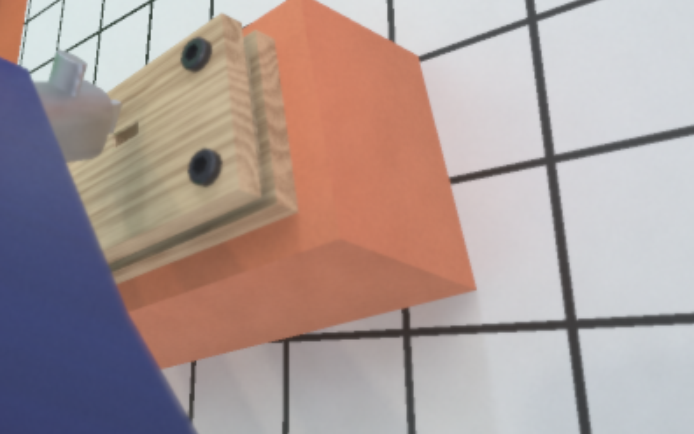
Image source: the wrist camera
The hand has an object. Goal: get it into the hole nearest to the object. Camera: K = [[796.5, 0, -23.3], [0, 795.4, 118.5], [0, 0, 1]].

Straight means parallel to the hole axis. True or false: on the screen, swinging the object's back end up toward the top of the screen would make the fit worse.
False
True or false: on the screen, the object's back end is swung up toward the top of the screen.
False
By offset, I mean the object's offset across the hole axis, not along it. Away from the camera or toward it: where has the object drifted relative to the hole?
Toward it
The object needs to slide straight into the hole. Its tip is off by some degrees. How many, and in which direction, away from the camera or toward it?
19.4 degrees, away from the camera.
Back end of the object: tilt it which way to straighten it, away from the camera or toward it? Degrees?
Away from the camera, 19.4°
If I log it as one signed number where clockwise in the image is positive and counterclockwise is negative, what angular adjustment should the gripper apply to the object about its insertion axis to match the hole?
40.9°
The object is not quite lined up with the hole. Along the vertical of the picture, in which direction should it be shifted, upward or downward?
Downward
